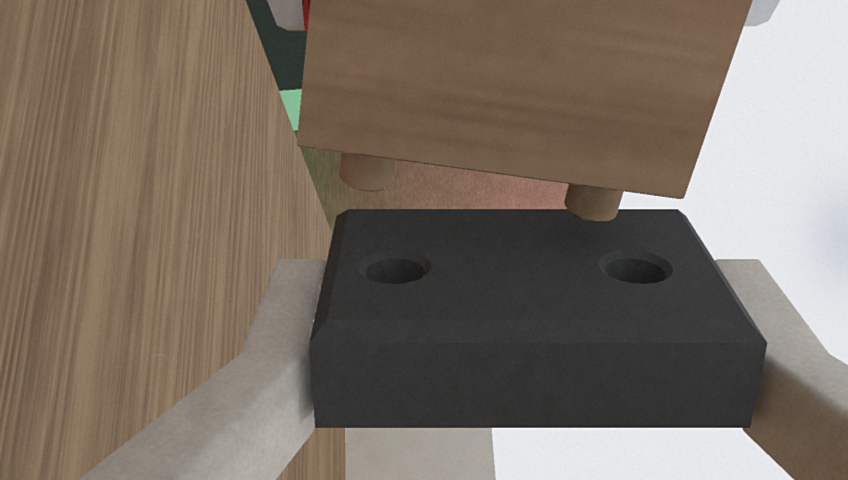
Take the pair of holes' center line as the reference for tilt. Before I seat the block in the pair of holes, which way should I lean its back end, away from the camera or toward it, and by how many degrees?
Away from the camera, by 3 degrees.
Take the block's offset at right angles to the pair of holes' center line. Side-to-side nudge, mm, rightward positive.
6 mm
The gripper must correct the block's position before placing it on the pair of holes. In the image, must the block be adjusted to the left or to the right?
To the right
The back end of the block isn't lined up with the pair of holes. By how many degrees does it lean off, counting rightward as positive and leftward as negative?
+10°
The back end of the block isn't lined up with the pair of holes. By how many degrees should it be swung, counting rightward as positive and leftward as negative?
-10°
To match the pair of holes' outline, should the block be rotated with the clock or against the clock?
with
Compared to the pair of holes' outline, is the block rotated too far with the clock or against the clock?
against
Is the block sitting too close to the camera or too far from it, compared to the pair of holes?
Too far
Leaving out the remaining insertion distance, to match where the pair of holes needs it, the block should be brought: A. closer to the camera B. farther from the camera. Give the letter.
A
